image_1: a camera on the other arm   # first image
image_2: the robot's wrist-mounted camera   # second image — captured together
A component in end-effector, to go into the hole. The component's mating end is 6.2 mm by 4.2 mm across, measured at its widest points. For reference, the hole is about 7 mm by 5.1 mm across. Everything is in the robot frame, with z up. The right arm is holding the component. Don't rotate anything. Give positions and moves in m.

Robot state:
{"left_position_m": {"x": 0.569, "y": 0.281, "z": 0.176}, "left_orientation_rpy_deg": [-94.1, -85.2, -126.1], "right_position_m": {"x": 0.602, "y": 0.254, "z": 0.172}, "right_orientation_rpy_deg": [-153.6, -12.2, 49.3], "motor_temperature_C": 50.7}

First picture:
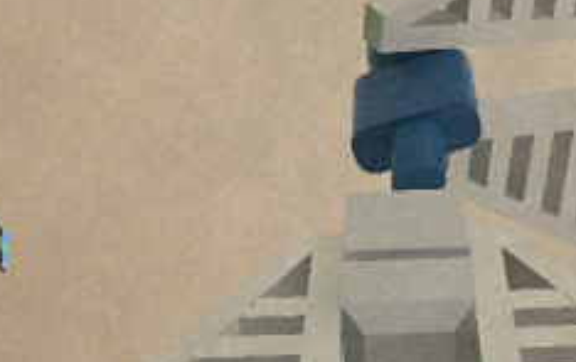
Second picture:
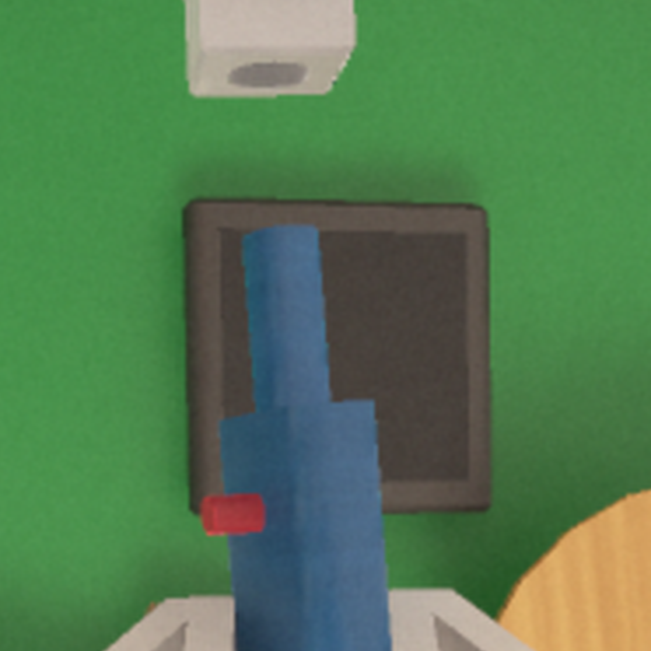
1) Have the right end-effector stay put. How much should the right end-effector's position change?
{"x": 0.000, "y": 0.000, "z": 0.000}
